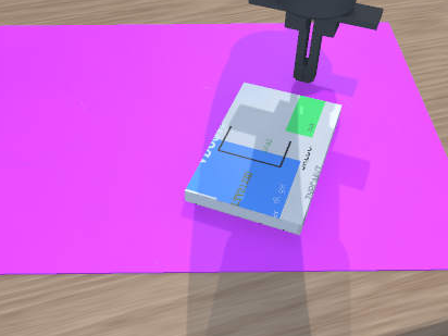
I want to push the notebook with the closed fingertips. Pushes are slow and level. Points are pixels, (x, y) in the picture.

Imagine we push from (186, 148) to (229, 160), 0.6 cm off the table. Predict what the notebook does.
It slides, and turns counterclockwise by about 10° (seen from above).
